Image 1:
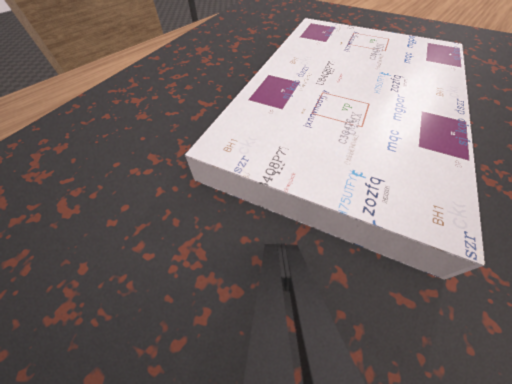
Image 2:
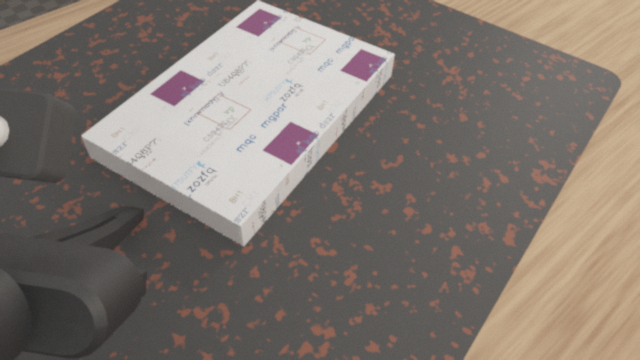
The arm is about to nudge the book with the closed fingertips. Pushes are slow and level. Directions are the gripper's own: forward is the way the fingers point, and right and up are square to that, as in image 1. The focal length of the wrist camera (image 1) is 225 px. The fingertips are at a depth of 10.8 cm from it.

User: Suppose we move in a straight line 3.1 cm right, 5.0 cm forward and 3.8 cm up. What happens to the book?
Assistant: It slides along with almost no turn.
